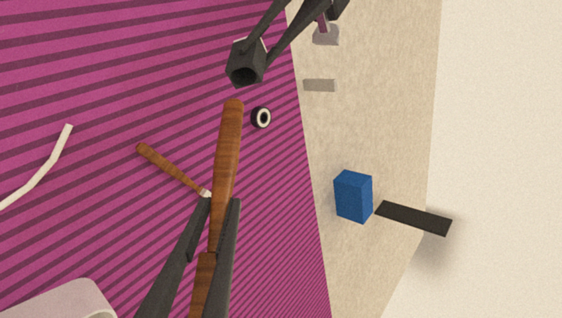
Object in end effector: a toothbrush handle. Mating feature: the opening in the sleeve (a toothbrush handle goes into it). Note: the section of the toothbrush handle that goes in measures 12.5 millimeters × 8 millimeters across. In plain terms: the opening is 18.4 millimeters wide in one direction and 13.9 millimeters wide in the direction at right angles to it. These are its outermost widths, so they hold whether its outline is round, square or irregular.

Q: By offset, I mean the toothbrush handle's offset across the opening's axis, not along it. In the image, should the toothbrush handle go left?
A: No
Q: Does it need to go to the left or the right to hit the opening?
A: right
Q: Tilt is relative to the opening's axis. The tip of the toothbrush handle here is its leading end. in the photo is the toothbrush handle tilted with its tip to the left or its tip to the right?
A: left
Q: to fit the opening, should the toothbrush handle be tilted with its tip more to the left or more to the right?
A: right
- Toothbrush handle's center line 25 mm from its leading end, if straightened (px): [227, 130]
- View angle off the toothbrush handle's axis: 41 deg
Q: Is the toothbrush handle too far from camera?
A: No
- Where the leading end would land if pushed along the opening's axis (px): [241, 73]
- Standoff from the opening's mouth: 28 mm
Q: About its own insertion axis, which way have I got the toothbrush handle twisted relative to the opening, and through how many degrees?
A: Clockwise, through 21 degrees.
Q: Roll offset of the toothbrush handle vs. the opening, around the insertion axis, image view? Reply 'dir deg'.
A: cw 21
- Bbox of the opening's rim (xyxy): [230, 67, 256, 85]
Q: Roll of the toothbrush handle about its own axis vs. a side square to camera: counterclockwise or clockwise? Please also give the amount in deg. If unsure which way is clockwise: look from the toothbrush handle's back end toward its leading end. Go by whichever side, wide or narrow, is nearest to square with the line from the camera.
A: 12 deg counterclockwise
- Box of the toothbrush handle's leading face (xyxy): [228, 98, 240, 104]
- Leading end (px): [234, 101]
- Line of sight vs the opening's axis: 37 deg
